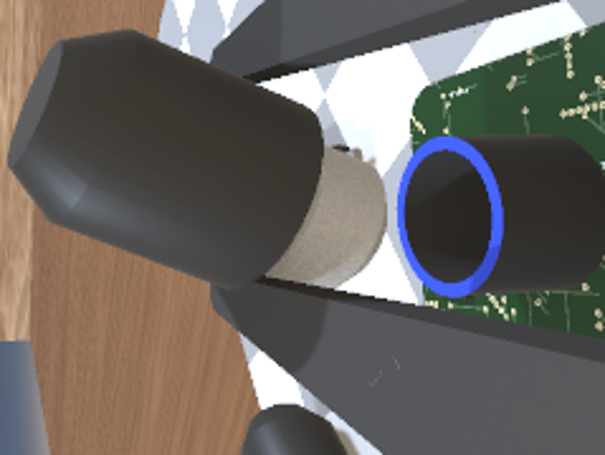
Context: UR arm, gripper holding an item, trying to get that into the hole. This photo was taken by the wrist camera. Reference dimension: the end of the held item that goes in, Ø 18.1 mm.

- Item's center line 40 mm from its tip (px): [70, 119]
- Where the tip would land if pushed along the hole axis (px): [471, 229]

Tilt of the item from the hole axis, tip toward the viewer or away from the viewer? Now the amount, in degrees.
Away, 7°
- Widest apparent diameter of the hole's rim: 134 px
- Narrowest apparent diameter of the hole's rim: 87 px

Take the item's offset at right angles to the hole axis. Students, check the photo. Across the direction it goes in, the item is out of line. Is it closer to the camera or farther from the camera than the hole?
Closer

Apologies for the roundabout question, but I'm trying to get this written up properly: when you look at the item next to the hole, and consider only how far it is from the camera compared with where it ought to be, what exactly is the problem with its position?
It's too close to the camera
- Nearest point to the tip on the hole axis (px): [330, 220]
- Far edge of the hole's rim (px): [404, 218]
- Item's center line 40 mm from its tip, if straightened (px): [44, 246]

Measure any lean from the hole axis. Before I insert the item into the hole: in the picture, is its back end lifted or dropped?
Lifted

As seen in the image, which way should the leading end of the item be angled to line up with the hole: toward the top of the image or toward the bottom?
top
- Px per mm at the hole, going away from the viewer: 4.7
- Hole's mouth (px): [444, 216]
